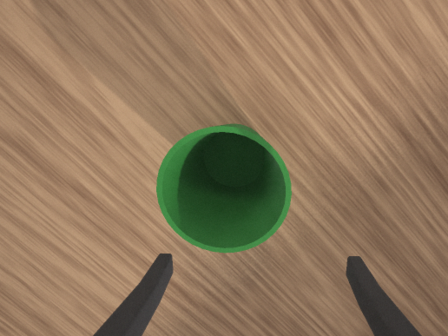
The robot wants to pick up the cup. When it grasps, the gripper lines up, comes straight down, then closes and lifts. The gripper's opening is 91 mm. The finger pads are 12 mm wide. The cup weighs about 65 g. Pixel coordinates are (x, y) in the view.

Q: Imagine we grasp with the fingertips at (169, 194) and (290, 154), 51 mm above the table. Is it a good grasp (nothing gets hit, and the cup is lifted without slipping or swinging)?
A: Yes
